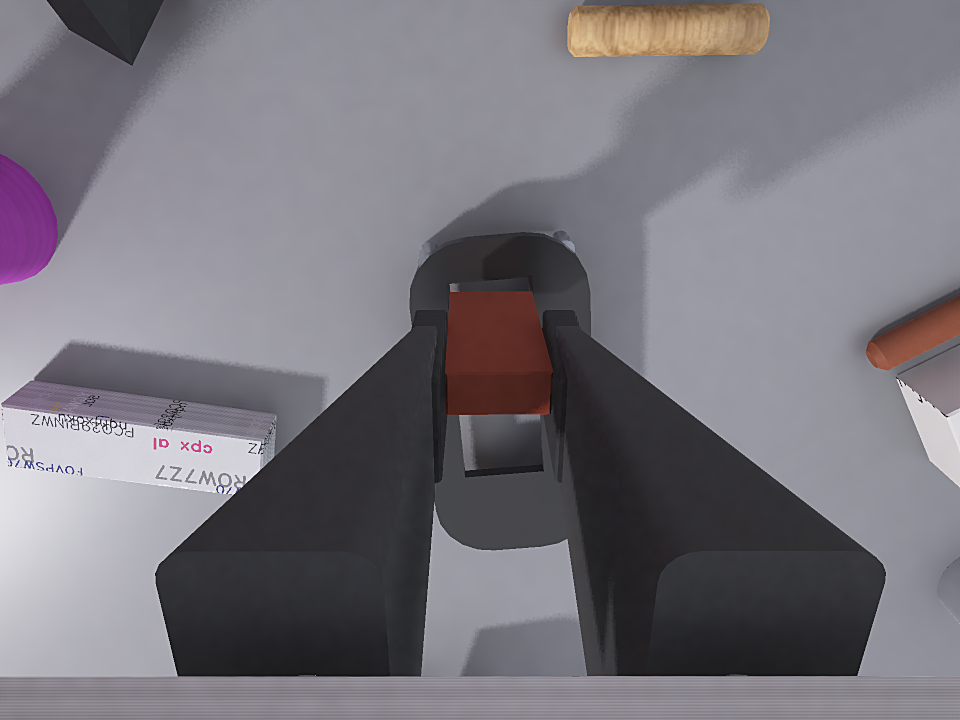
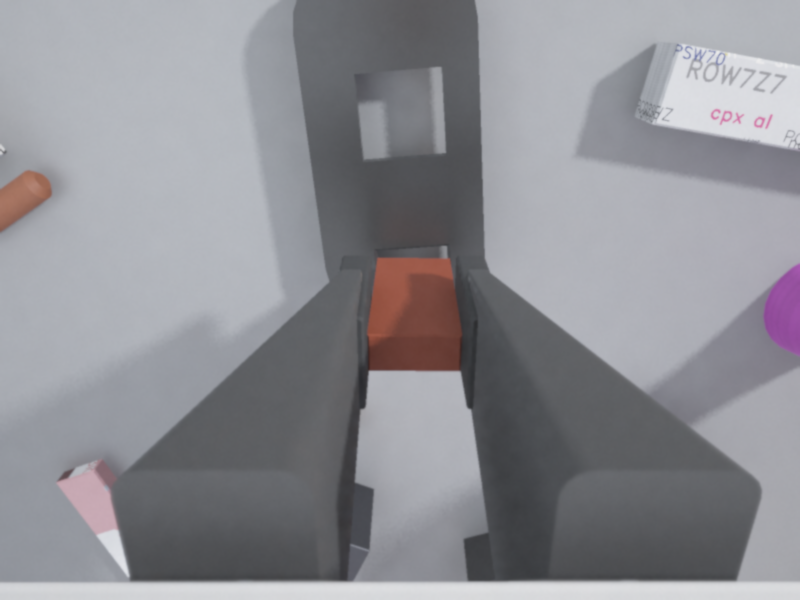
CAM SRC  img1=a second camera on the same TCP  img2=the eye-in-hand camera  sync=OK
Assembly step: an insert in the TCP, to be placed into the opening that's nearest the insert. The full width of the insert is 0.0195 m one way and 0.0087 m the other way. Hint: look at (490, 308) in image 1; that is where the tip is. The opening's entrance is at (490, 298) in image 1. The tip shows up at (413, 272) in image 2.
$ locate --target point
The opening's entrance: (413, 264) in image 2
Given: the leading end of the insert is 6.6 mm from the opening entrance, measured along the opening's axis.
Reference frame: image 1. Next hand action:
Twist the insert 5 deg counterclockwise, as seen from its tail end. Then slide it straight in.
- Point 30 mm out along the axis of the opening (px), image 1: (494, 346)
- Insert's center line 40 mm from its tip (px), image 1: (497, 380)
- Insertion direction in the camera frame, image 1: [-0.02, -0.41, 0.91]
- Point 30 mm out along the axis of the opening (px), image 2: (413, 308)
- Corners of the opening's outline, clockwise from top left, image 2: (376, 251), (447, 246), (448, 276), (379, 281)
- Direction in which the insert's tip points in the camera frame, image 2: [0.02, -0.41, 0.91]
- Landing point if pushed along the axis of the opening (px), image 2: (413, 264)
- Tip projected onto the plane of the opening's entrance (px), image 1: (489, 299)
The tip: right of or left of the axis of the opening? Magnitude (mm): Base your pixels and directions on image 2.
0 mm
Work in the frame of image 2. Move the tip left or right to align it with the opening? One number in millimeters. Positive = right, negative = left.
0
